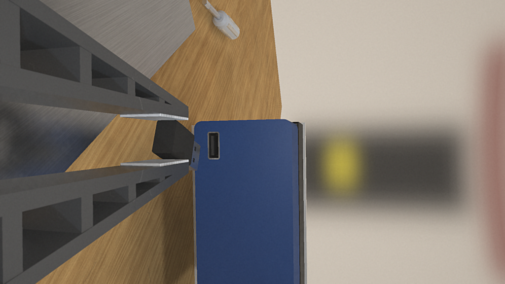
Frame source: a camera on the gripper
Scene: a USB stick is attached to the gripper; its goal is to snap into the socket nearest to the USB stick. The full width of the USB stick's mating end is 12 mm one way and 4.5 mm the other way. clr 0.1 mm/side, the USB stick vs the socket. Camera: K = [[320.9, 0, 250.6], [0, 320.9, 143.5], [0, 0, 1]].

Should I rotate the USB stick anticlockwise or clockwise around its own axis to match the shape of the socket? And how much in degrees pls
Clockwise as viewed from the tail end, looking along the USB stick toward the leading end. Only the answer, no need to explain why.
Anticlockwise, 0.8°
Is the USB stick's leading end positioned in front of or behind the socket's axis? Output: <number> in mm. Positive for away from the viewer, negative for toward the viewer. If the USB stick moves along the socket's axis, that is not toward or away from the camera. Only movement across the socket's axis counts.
7.0
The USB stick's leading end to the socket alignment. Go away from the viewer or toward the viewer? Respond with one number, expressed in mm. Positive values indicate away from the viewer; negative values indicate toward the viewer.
-7.0
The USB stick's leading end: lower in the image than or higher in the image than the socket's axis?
Lower
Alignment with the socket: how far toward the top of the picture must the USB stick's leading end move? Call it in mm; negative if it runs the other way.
4.5
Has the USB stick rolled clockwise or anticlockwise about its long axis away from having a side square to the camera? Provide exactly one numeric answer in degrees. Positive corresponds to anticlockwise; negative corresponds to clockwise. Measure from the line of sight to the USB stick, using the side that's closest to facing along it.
32.5
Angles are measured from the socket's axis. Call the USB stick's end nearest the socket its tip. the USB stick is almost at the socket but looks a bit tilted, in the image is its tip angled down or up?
its tip is angled down.
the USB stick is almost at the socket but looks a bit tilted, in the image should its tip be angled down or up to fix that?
its tip should be angled up.
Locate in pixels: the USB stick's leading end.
(194, 158)
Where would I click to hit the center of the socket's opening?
(213, 145)
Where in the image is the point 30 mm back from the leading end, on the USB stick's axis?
(164, 136)
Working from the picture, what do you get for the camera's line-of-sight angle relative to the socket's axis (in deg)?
18.4°
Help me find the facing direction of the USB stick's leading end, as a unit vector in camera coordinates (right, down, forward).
[0.22, 0.32, 0.92]
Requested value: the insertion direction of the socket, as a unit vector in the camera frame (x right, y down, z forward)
[0.20, -0.03, 0.98]
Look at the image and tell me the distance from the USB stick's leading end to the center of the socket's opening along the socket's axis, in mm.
9.2 mm
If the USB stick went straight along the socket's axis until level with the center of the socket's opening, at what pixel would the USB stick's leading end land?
(201, 156)
